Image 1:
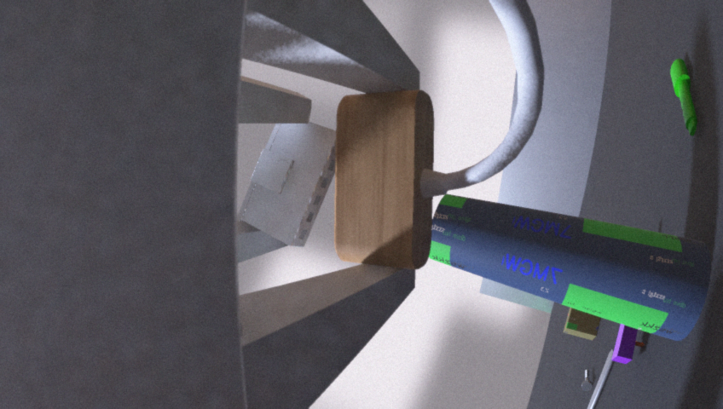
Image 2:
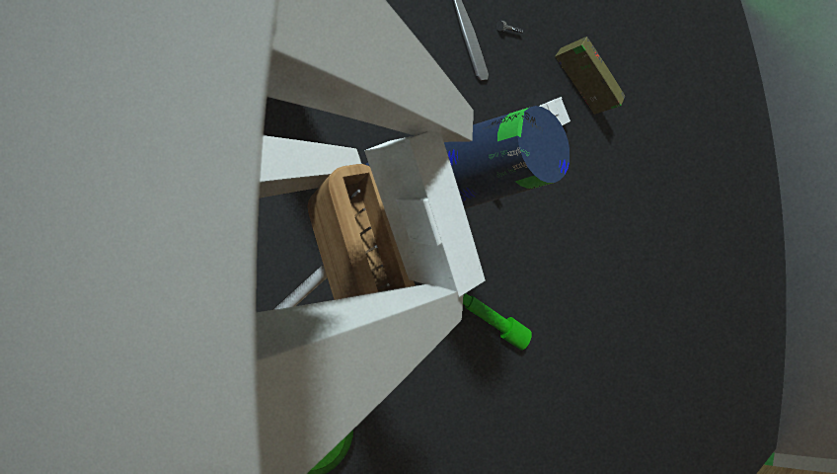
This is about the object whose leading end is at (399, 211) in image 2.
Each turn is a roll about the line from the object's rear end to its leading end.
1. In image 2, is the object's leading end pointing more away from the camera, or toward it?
Away
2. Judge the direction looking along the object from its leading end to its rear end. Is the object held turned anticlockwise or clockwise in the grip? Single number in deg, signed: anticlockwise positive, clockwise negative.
-25
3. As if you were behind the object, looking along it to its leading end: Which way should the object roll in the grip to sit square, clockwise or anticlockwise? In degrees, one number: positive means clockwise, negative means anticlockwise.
25
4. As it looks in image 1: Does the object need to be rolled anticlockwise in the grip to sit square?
Yes
